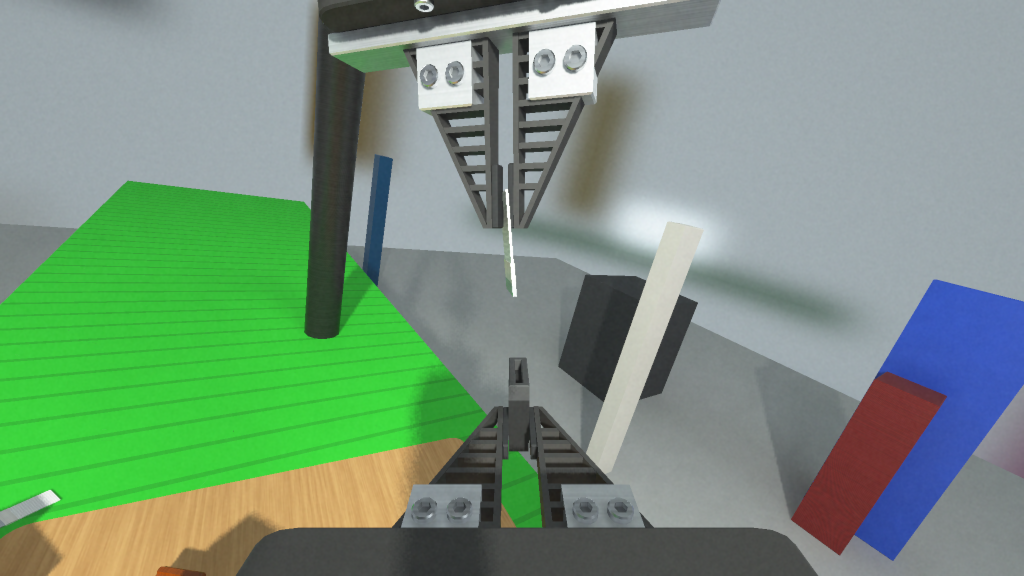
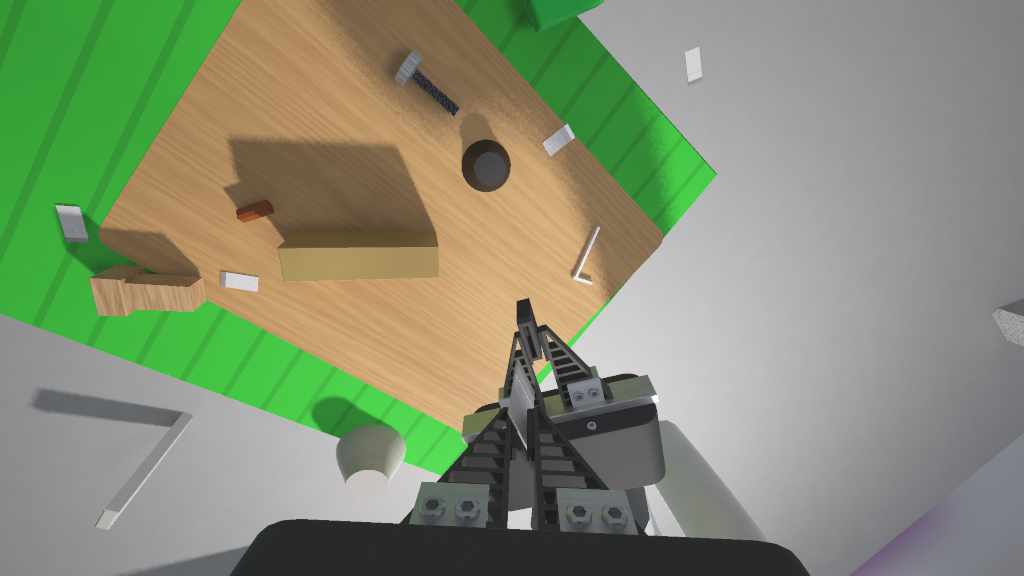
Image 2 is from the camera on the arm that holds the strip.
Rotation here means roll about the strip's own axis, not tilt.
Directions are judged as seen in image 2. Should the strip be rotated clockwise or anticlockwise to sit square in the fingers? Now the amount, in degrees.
26 deg clockwise
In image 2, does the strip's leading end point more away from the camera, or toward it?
Away
